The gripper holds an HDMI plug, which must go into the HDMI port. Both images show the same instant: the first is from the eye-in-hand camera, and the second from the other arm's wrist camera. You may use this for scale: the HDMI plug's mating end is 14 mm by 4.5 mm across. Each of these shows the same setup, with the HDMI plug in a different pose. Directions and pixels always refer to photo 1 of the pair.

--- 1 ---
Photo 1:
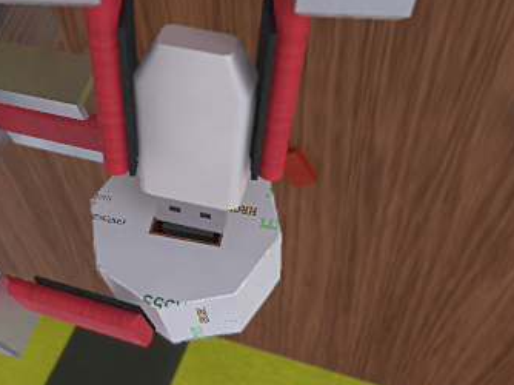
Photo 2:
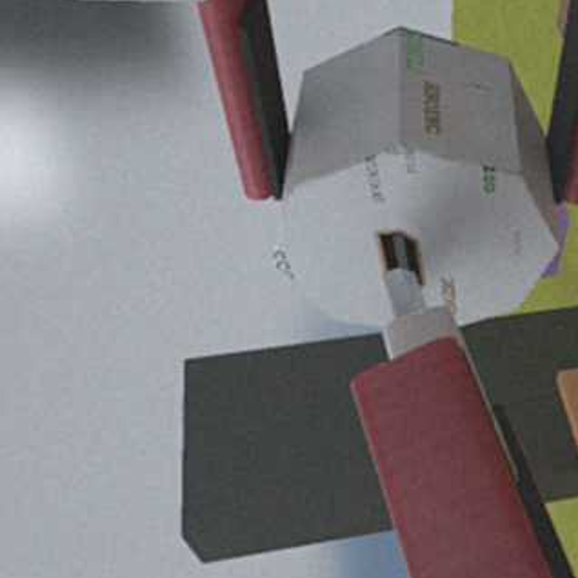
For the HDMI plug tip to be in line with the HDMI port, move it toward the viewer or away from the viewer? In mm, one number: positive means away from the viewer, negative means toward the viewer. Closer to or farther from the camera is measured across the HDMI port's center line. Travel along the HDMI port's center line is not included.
0.9

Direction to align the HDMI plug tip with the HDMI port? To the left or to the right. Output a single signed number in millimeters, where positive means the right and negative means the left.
-1.5

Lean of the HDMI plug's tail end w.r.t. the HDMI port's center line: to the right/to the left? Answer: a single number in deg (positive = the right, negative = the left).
11

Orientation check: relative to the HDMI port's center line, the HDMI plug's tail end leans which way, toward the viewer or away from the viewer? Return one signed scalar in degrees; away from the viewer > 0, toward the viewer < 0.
13

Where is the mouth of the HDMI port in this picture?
[187, 227]

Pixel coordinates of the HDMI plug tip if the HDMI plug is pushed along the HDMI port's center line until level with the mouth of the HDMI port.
[195, 229]

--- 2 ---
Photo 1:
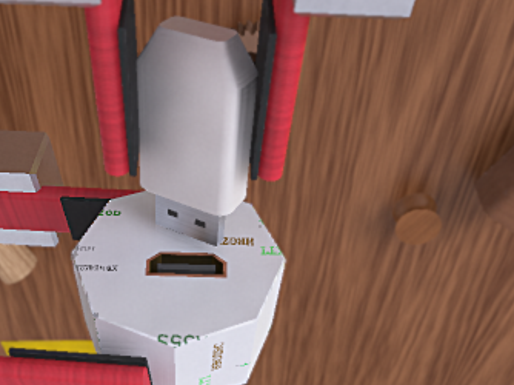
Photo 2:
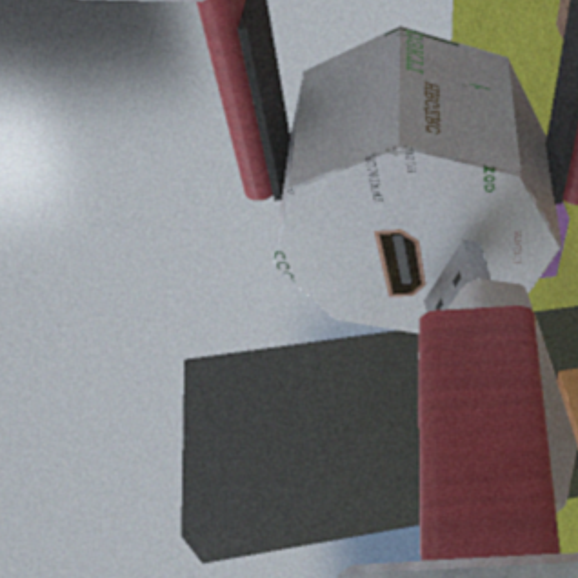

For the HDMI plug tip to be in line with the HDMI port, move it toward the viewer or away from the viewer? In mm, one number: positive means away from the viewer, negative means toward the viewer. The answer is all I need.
-7.8

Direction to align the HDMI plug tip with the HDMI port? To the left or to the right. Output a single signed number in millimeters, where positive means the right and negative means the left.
-0.8

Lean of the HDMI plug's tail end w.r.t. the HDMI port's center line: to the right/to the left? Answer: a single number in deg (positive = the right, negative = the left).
1

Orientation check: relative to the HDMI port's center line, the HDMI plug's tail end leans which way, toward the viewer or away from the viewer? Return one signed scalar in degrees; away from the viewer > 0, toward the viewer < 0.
10

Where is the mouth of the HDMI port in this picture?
[186, 264]

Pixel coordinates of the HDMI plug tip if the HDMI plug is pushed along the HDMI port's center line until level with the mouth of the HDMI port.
[191, 234]
